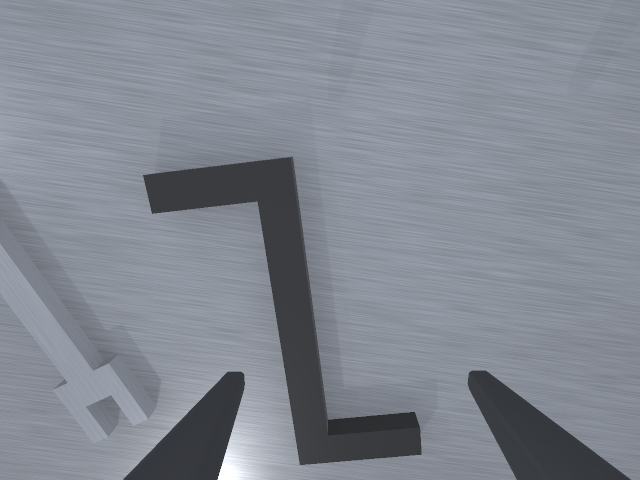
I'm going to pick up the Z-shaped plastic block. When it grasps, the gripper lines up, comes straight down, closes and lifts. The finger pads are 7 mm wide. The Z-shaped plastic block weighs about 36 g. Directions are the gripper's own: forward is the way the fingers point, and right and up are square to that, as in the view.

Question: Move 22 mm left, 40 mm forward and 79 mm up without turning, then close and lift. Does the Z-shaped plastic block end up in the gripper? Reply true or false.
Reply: false

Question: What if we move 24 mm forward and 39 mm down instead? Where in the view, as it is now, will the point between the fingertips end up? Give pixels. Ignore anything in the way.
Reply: [350, 423]

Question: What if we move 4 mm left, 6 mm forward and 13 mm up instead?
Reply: [344, 335]

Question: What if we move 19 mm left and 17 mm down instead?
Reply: [301, 419]

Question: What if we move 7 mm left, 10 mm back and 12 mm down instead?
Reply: [337, 430]
